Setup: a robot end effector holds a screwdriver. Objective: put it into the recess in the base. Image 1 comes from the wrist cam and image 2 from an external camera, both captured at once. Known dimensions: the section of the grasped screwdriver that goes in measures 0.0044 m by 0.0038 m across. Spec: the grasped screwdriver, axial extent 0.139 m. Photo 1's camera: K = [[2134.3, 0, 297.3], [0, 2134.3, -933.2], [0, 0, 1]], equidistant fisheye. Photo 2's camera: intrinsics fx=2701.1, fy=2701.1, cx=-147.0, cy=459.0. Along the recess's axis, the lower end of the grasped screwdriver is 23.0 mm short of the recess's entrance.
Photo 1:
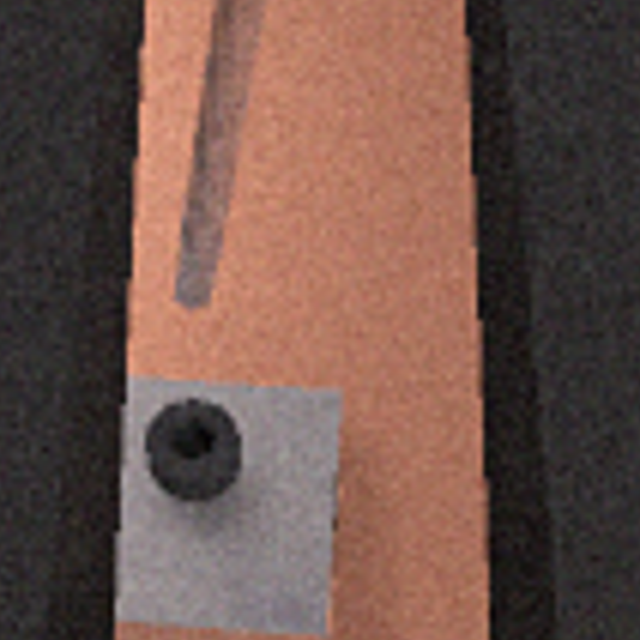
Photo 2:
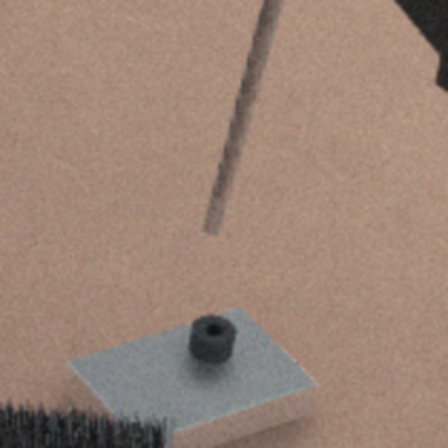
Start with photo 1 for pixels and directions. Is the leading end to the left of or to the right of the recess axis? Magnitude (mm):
1.4 mm right
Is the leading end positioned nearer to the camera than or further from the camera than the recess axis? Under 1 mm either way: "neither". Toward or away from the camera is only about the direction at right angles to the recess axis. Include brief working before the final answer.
Photo 1: leading end at [192, 294], recess at [192, 440]
Photo 2: leading end at [211, 231], recess at [214, 328]
Let g be the gap along the axis, d the offset away from photo 1's camera, and s the offset to the right in photo 1
s ≈ 1.4 mm
In photo 1 it looks 15.7 mm out along the axis: 0.39 g + 0.92 d - 0.01 s = 15.7
In photo 2 it looks 21.6 mm out along the axis: 0.79 g + 0.39 d + 0.47 s = 21.6
Solving: g = 22.9 mm, d = 7.4 mm
So: Further
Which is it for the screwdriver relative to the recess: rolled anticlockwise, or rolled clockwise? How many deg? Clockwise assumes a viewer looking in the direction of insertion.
Hard to tell from this view: somewhere between 25° clockwise and 17° anticlockwise. I'd look again from closer, or from another side.
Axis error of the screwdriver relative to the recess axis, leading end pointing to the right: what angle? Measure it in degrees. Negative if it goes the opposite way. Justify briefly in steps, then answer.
Leading end at [192, 294]
50 mm back along its center line: [234, 35]
If it were straight, that would be at [170, 34]
The difference has a component of 64.2 px to the right
At about 11.78 px/mm, that's 64.2 / 11.78 = 5.4 mm
Its top leans asin(5.4 / 50) = 6° that way, so its leading end points to the left
So: -6
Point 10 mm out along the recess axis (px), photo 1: [189, 405]
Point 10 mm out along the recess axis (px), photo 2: [220, 294]
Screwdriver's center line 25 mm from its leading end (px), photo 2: [236, 137]
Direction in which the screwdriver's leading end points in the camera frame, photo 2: [-0.14, 0.78, 0.61]
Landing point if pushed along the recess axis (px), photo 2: [196, 310]
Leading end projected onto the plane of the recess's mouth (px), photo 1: [200, 383]
